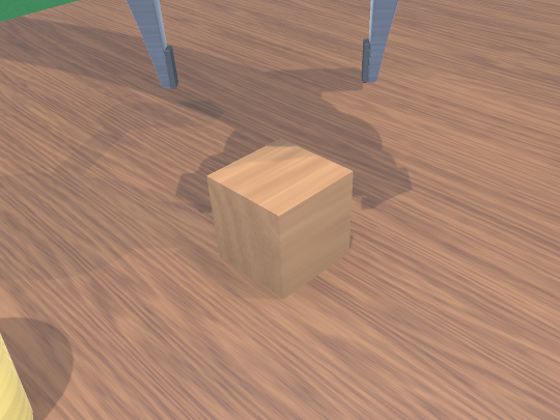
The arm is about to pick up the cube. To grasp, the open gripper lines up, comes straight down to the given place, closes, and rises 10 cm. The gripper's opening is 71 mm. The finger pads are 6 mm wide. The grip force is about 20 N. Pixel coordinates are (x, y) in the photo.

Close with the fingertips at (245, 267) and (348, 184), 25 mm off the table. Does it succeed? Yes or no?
Yes
